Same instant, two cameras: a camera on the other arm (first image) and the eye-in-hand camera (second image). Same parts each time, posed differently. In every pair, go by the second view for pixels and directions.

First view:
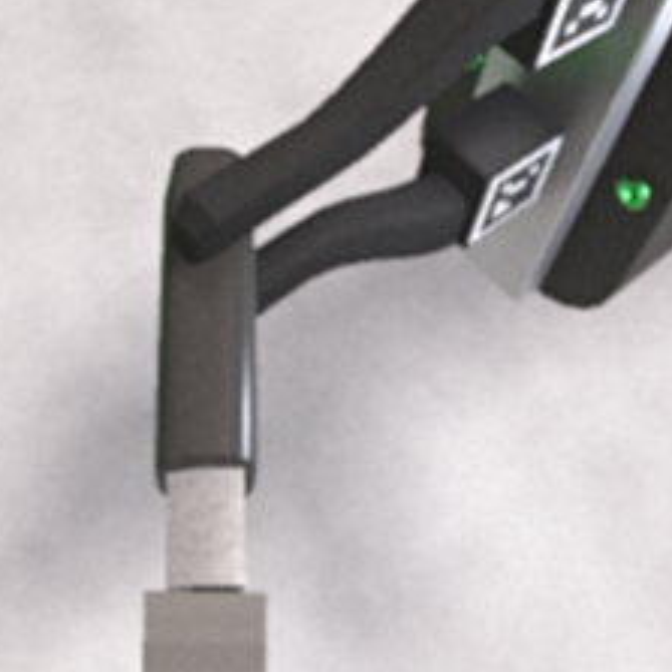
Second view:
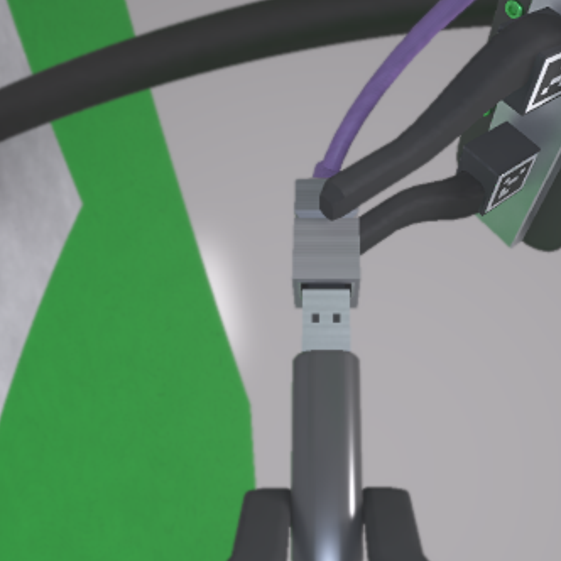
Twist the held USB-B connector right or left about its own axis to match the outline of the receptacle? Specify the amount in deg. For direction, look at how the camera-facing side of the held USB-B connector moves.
0.0 degrees
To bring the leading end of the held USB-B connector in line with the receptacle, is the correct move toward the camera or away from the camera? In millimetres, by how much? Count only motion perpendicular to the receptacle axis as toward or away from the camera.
0 mm

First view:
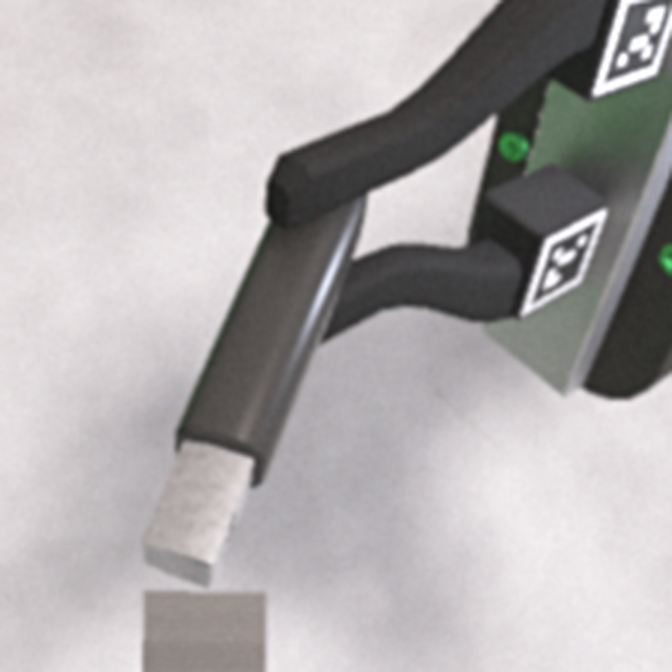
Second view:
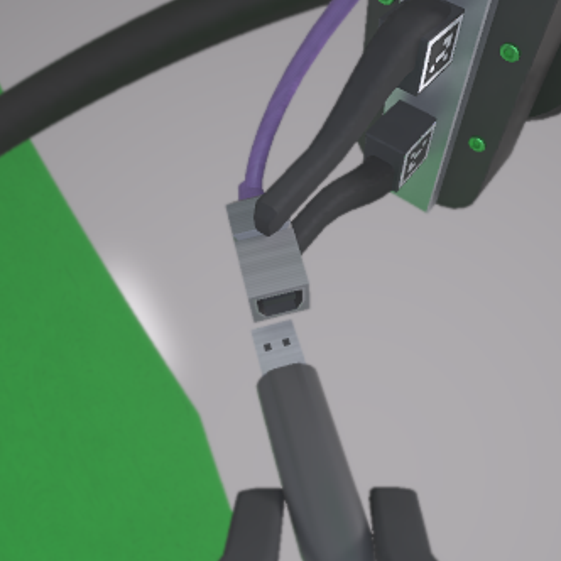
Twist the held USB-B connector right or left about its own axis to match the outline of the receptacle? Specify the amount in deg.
right, 0.5 degrees
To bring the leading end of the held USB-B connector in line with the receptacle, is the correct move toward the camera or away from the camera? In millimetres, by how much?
toward, 3 mm

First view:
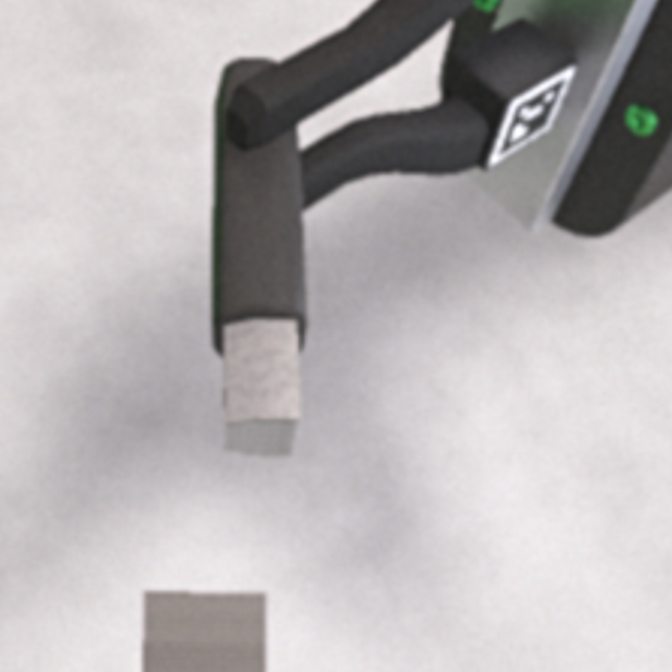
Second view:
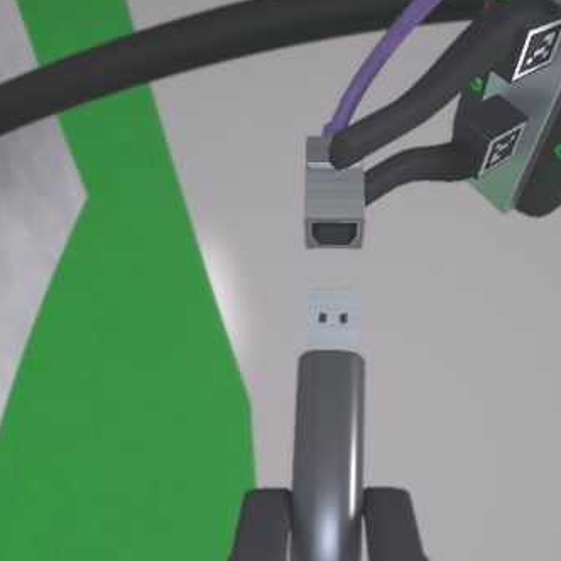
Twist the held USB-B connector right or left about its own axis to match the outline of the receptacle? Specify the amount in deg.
0.0 degrees
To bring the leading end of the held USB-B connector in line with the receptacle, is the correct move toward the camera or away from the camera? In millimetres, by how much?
away, 5 mm

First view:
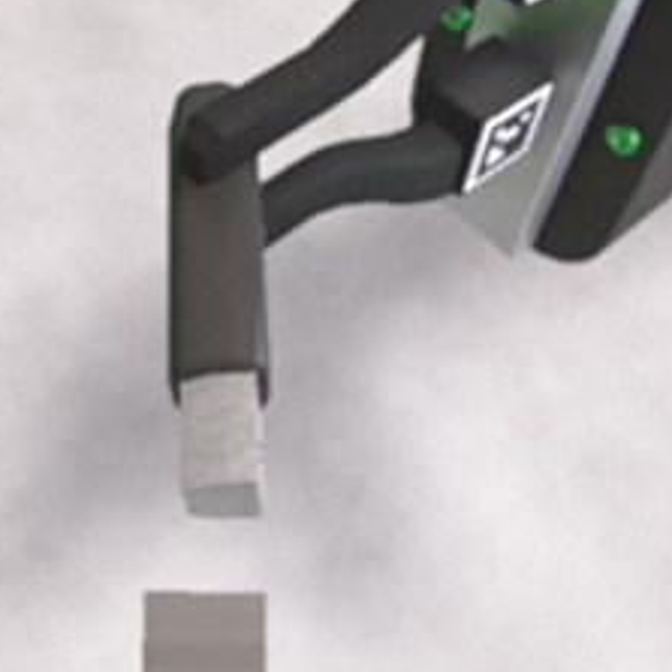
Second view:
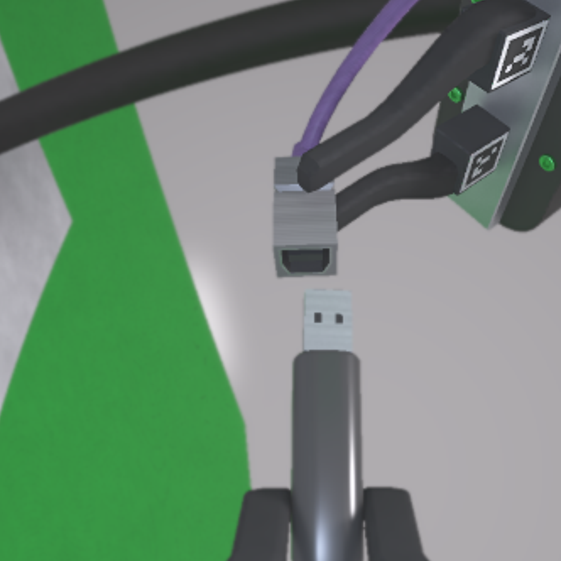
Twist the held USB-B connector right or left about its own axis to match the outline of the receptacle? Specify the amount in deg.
left, 5.8 degrees
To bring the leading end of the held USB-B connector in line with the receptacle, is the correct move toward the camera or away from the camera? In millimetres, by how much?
away, 2 mm

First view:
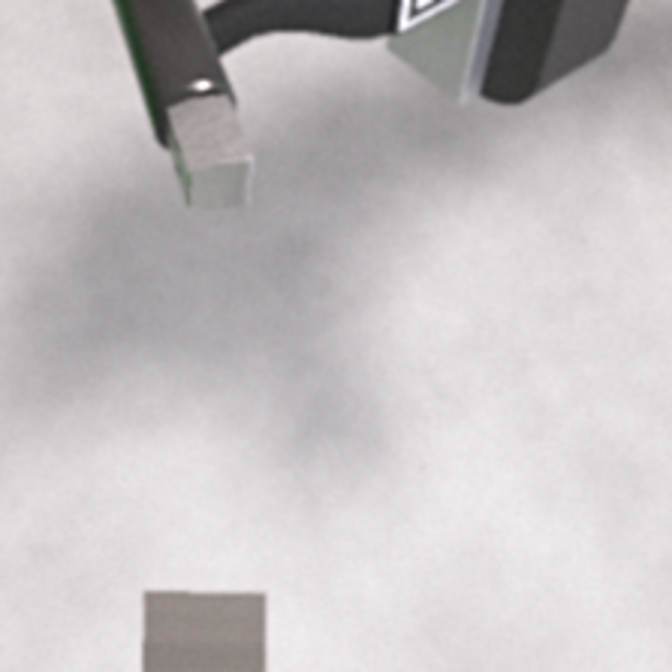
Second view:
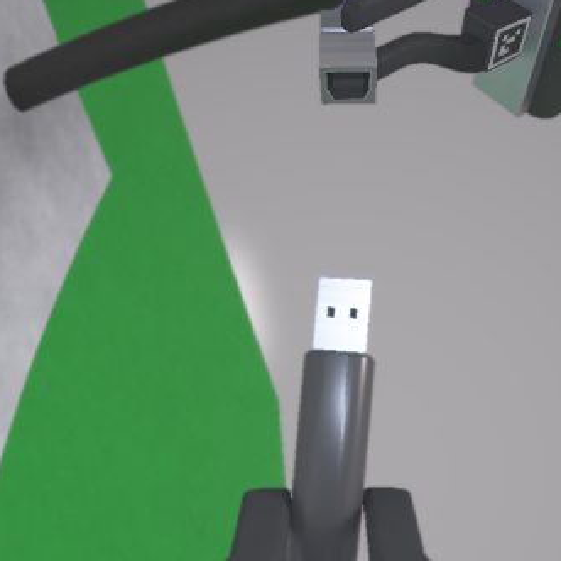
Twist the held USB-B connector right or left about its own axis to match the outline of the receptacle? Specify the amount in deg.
right, 2.6 degrees
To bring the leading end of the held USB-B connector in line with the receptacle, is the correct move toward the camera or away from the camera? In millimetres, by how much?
away, 1 mm
